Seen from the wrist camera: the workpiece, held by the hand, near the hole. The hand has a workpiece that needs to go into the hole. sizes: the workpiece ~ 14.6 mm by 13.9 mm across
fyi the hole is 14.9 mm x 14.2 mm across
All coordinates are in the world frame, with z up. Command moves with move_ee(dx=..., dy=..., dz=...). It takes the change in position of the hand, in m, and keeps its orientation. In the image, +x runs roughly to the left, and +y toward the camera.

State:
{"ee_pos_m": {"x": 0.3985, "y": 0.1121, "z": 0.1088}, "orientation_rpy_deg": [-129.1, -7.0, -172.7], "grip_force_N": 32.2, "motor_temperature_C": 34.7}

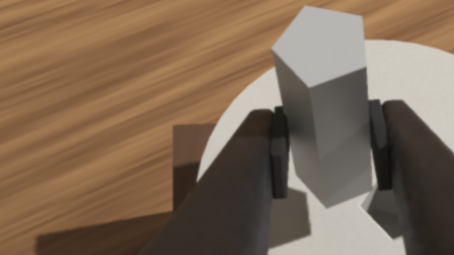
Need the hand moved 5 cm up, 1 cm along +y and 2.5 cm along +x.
move_ee(dx=0.0250, dy=0.0100, dz=0.0500)
